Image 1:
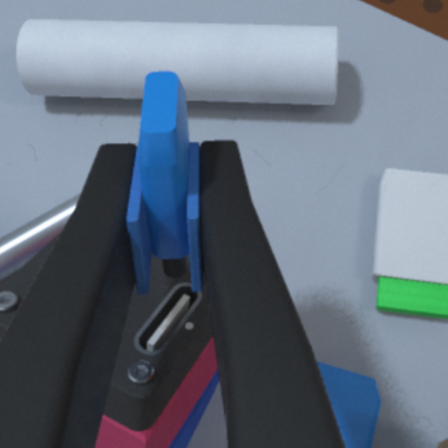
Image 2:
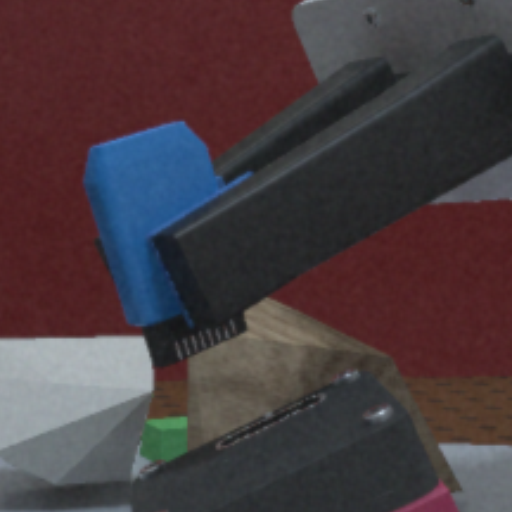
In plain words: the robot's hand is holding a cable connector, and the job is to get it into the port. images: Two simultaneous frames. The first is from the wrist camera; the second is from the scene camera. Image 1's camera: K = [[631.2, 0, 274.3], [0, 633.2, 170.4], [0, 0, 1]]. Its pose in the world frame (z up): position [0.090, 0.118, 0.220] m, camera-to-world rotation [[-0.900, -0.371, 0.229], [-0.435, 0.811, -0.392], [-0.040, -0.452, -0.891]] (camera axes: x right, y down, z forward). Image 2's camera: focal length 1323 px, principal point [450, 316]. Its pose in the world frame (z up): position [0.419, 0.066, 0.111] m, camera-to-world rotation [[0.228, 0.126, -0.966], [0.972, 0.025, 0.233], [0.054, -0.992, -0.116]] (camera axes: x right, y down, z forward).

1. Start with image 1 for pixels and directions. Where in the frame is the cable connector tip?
[176, 241]

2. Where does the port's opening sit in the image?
[169, 316]

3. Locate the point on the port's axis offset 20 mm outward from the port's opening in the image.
[174, 265]

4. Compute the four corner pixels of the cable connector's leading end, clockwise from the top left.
[166, 207], [188, 207], [186, 277], [162, 278]

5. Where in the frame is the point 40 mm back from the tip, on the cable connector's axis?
[162, 120]

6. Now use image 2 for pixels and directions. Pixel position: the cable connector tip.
[201, 348]

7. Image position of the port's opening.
[271, 421]

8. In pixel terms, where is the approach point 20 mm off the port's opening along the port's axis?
[231, 337]

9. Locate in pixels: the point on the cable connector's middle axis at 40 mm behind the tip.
[145, 161]

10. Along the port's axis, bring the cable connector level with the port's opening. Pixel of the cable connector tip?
[244, 437]

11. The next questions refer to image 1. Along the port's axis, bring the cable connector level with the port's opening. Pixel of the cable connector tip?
[171, 295]

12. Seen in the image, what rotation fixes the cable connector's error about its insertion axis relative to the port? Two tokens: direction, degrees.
clockwise 29.4

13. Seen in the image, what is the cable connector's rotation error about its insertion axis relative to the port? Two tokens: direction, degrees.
anticlockwise 29.4

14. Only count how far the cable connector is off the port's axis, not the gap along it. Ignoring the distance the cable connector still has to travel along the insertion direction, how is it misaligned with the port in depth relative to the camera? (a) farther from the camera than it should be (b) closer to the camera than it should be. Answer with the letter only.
a

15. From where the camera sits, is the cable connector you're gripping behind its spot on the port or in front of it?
Behind

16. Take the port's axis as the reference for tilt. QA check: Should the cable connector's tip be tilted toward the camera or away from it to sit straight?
The tip should be tilted 5.8° toward the camera.

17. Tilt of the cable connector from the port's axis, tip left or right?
right

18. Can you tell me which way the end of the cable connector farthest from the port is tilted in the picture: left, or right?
Left
